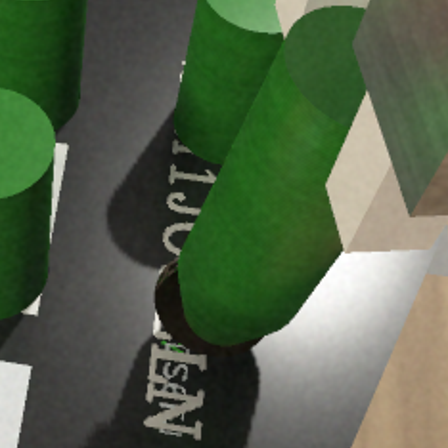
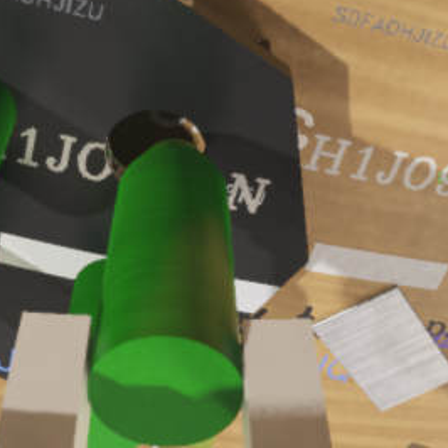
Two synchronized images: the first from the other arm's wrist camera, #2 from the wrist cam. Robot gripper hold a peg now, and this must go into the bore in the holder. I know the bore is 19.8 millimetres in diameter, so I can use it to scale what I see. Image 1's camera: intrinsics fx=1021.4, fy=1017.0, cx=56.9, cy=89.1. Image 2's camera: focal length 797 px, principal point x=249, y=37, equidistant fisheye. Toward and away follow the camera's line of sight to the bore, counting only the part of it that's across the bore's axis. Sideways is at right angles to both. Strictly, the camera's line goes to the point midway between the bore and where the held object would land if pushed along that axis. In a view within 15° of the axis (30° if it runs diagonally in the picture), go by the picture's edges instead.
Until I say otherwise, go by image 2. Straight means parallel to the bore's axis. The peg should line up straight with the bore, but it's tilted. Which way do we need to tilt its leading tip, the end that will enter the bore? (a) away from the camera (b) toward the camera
b
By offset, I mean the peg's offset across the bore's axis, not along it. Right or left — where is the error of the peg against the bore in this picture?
Right
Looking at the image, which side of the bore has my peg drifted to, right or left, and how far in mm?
Right, 4 mm
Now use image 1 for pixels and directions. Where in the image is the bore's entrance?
x=213, y=301
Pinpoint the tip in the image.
x=219, y=311
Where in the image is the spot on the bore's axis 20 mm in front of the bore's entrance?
x=233, y=241
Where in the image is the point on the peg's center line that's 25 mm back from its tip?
x=267, y=232
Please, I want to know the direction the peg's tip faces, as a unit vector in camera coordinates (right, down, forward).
[-0.15, 0.62, 0.77]
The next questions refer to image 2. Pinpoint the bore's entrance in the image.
x=155, y=153
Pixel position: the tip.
x=174, y=166
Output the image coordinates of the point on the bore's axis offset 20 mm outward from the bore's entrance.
x=150, y=216
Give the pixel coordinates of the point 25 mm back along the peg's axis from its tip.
x=170, y=237
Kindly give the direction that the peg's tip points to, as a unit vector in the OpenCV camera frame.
[-0.06, -0.31, 0.95]
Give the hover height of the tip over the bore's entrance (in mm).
4
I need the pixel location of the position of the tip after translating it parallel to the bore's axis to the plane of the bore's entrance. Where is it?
x=174, y=155
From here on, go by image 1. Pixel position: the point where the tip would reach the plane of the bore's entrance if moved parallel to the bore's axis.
x=215, y=322
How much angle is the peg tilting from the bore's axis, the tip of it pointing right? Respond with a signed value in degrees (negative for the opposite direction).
-6
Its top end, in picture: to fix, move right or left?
left
